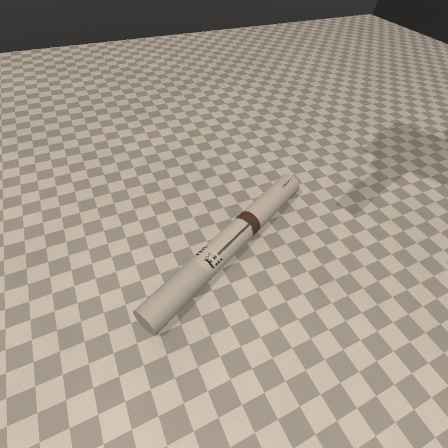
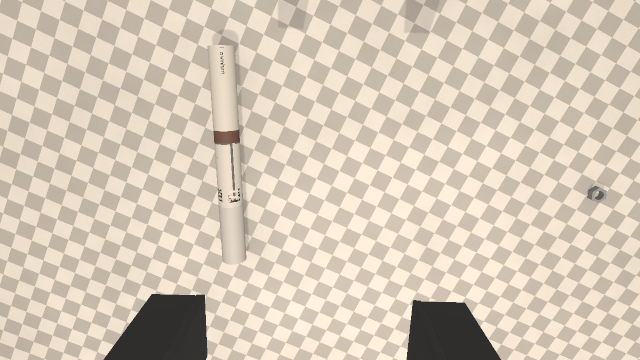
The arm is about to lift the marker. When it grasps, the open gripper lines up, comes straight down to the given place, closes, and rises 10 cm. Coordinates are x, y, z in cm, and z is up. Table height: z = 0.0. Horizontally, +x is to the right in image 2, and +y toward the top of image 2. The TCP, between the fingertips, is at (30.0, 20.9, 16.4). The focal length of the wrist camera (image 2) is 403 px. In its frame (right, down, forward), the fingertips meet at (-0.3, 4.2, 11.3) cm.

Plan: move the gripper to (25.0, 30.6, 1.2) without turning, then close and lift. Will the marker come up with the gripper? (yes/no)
no

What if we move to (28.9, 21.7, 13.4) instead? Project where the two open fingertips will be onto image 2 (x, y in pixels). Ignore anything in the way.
(197, 250) and (361, 255)

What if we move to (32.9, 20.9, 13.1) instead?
(313, 268) and (470, 273)

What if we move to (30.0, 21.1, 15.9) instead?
(211, 307) and (405, 312)
